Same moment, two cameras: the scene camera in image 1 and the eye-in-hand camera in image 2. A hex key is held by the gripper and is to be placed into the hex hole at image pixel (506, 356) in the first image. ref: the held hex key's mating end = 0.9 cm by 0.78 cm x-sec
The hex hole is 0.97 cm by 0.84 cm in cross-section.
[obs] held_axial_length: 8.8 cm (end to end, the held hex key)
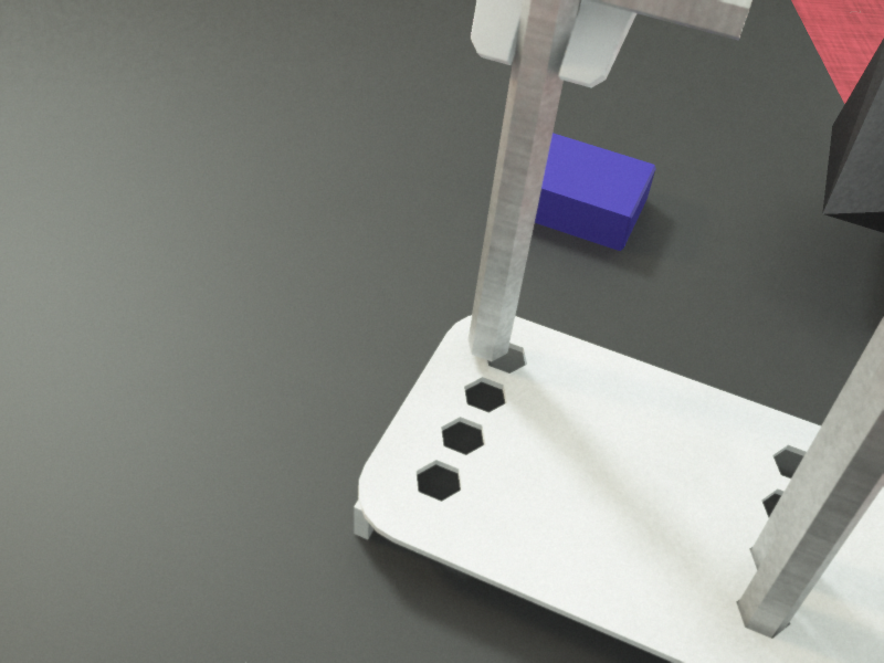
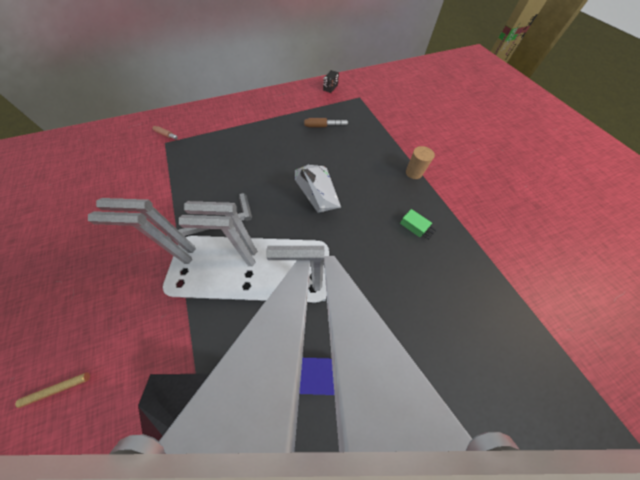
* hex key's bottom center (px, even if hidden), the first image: [487, 348]
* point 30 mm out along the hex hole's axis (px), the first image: [524, 251]
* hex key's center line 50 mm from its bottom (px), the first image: [523, 150]
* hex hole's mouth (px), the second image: [313, 288]
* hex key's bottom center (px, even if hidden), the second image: [317, 286]
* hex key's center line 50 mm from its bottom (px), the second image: [317, 270]
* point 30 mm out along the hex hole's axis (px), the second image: [312, 278]
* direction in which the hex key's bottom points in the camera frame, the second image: [-0.01, 0.43, 0.90]
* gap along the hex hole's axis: 1.9 mm
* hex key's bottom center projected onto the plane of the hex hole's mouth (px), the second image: [317, 287]
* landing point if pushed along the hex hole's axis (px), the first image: [486, 354]
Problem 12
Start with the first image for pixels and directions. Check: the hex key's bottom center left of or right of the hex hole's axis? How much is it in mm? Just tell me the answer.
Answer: left, 4.3 mm
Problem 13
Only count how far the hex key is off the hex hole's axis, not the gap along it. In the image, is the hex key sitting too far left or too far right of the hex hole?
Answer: Left
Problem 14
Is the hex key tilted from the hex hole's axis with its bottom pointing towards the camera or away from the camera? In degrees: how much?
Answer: towards, 2°
